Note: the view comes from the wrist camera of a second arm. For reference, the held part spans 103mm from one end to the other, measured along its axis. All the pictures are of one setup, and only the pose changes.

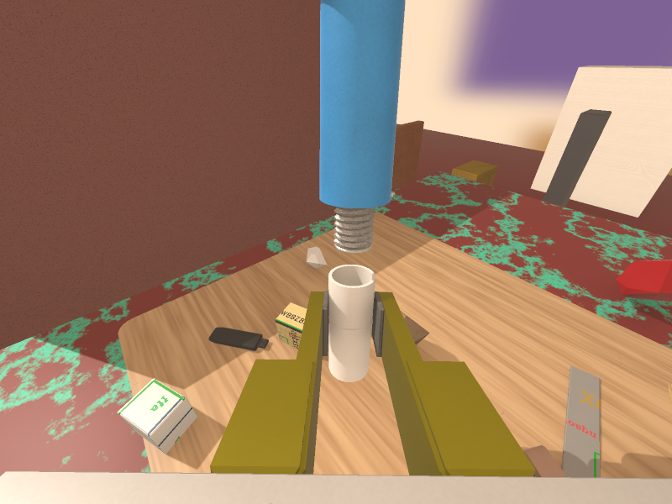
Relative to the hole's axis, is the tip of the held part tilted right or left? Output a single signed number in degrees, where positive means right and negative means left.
0

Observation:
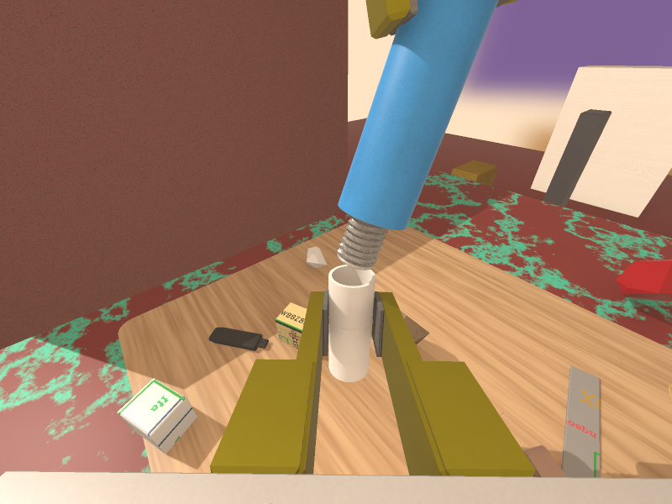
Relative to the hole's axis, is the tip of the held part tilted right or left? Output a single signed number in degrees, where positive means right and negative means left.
-16

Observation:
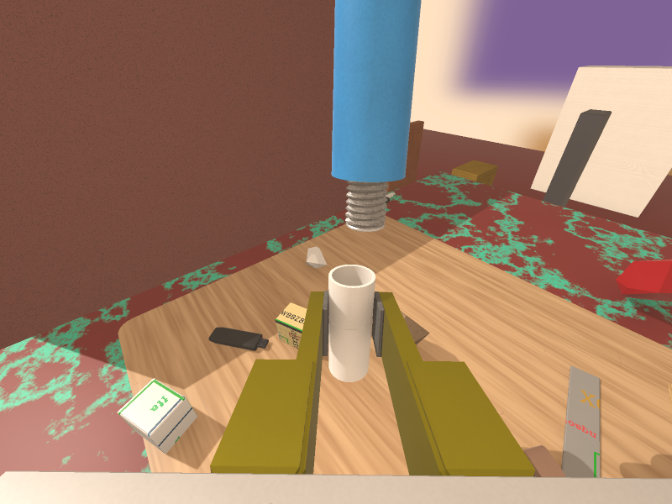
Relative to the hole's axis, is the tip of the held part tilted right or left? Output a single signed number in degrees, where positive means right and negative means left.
0

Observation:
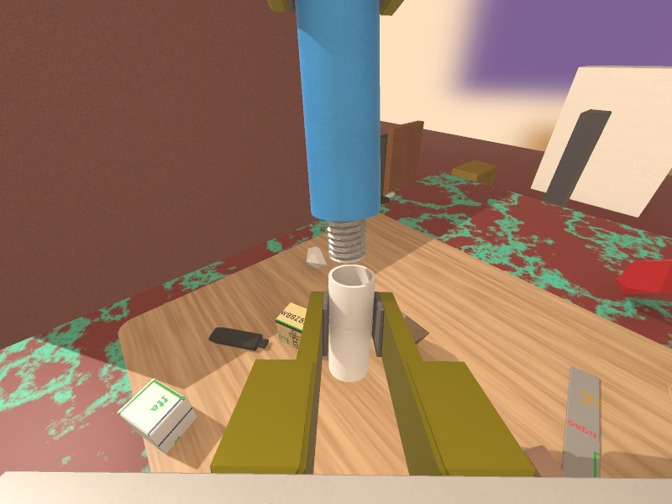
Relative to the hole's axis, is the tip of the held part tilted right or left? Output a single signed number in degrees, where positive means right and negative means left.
+4
